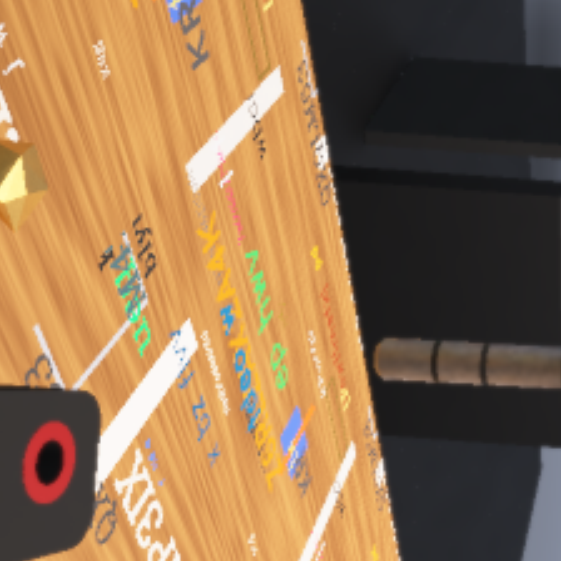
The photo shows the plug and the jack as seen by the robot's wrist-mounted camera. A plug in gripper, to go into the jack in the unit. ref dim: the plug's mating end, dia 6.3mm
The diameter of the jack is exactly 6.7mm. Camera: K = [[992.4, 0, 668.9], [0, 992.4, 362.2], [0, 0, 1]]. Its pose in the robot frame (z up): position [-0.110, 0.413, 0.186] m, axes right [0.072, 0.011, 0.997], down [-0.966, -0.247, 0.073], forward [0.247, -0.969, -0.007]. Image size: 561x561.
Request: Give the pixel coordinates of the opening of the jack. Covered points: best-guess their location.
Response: (49, 462)
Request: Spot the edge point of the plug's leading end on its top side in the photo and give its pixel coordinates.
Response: (379, 344)
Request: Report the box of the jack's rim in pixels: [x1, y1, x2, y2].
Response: [35, 439, 64, 485]
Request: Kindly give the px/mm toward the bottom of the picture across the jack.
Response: 6.9
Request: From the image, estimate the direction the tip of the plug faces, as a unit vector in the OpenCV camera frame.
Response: [-1.00, -0.05, 0.03]
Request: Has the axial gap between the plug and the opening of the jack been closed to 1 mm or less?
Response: No
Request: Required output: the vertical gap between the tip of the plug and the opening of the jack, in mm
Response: 45
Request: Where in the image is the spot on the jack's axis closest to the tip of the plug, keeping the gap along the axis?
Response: (352, 484)
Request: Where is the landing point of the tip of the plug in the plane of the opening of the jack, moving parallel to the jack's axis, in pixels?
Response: (92, 337)
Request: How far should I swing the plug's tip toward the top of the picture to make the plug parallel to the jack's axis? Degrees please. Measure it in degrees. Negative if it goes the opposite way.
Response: 1
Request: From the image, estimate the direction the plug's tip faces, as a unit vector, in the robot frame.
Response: [-0.01, -0.03, -1.00]
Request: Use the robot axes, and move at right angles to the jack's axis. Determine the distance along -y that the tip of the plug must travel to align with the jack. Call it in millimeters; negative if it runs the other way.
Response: -4
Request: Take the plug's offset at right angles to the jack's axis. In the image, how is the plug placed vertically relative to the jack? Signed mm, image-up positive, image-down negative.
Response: +19 mm
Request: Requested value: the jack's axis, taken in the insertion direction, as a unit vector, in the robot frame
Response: [0.00, 0.00, -1.00]
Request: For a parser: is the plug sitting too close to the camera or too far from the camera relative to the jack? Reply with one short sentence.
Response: It is too far from the camera.
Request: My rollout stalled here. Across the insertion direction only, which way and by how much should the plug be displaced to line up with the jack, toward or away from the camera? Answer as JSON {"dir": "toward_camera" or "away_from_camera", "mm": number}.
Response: {"dir": "toward_camera", "mm": 7}
